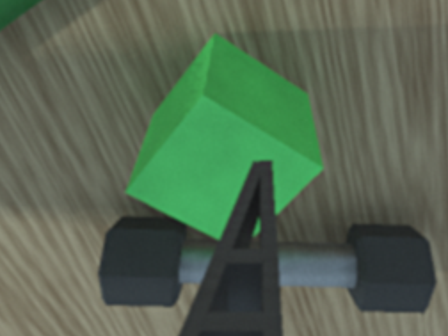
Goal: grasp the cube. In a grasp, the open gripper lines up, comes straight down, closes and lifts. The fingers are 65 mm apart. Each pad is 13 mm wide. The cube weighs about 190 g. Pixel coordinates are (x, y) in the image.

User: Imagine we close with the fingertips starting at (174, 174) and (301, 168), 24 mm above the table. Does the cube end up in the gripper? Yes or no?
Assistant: No
